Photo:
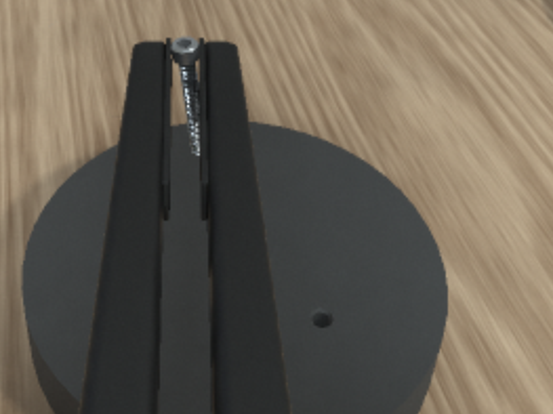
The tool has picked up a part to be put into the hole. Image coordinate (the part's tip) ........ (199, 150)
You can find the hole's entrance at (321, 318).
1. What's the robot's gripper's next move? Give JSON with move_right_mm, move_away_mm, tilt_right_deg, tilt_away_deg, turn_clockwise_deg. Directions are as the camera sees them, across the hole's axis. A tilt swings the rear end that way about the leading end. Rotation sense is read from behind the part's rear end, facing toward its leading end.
{"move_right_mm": 25.7, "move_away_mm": -3.0, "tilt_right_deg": 7, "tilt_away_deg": 1, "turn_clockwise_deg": 0}

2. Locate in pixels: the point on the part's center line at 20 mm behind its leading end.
(187, 63)

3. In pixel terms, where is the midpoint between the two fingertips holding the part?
(185, 56)

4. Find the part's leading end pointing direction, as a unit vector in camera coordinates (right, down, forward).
[0.11, 0.82, 0.56]

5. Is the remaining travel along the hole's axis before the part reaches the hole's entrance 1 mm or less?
No

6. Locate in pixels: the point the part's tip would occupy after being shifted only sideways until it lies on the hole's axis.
(341, 175)

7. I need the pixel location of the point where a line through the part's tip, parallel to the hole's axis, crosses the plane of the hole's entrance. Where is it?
(197, 291)

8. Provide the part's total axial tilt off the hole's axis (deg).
6.7°
